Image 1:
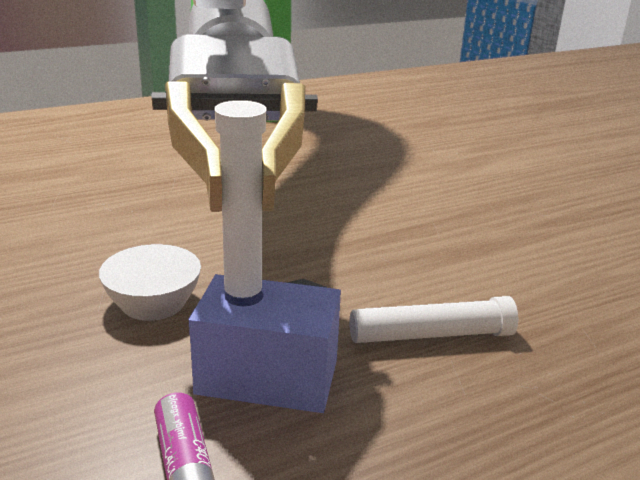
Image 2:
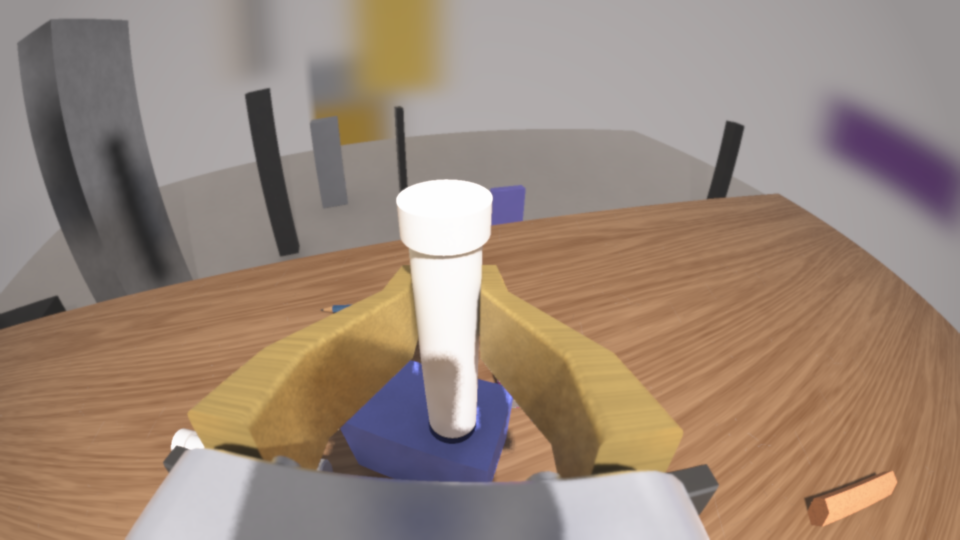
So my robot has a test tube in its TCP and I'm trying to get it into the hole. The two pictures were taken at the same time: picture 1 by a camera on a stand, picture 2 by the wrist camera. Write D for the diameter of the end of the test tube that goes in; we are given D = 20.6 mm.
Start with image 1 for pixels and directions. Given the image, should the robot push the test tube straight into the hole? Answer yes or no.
Yes. It's lined up and straight, so push it straight in.
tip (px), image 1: [243, 288]
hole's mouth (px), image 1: [243, 295]
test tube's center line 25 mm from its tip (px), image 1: [242, 249]
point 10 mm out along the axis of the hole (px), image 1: [243, 280]
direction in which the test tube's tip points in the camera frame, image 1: [-0.04, 0.88, 0.48]
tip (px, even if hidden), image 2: [452, 419]
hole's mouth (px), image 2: [452, 423]
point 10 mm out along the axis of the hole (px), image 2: [451, 411]
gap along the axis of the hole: 4 mm
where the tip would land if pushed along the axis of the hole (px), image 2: [453, 424]
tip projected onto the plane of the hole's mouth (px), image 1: [243, 295]
